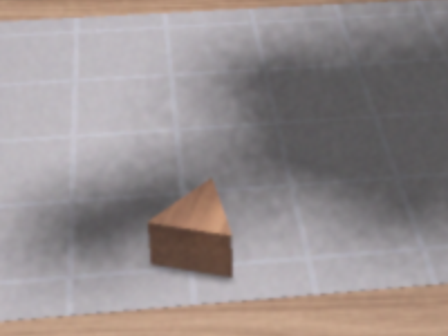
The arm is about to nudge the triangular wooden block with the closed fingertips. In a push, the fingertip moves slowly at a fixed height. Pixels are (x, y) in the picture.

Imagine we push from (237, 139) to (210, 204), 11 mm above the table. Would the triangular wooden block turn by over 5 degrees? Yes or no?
No
